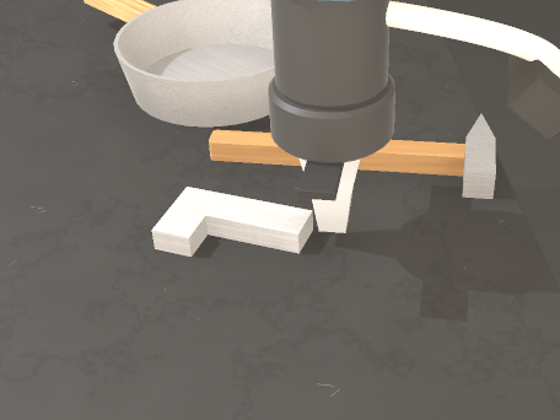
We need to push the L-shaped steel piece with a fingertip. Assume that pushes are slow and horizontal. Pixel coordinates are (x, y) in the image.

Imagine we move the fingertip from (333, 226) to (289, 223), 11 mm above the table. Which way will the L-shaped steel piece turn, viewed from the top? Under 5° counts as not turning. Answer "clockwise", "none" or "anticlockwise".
none

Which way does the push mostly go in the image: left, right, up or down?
left
